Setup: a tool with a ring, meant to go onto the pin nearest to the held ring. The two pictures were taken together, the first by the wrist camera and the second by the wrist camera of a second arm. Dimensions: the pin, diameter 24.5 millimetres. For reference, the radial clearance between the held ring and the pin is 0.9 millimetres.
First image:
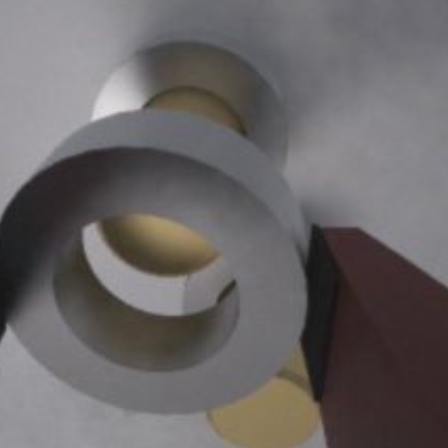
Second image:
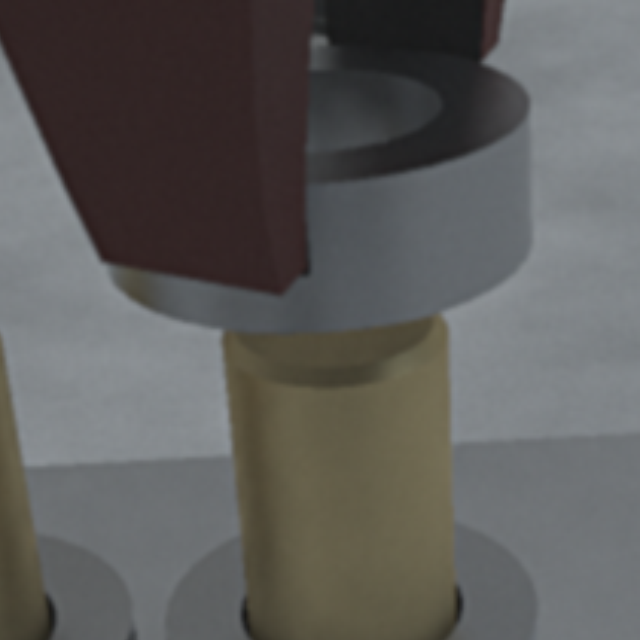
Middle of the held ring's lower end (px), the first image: [164, 248]
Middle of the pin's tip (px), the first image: [161, 220]
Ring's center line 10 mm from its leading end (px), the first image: [151, 282]
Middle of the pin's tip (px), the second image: [334, 321]
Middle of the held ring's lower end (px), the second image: [321, 246]
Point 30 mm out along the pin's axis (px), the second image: [317, 46]
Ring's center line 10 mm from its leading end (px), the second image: [313, 153]
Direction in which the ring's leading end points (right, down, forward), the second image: [0.03, 0.86, 0.51]
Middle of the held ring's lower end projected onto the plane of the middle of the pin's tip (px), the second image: [326, 329]
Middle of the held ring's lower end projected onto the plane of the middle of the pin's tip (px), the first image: [172, 221]
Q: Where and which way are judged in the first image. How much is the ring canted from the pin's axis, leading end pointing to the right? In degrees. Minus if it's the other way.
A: 1
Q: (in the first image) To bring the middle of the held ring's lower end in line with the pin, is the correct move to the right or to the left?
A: Left
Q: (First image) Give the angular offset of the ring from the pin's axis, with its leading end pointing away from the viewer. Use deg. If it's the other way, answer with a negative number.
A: -2
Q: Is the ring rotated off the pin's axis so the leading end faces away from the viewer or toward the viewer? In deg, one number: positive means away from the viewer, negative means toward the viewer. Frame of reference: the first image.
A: -2
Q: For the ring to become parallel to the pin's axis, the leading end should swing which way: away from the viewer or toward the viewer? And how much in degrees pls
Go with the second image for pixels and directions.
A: Away, 2°
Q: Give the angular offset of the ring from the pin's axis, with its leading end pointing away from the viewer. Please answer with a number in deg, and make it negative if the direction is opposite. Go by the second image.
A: -2
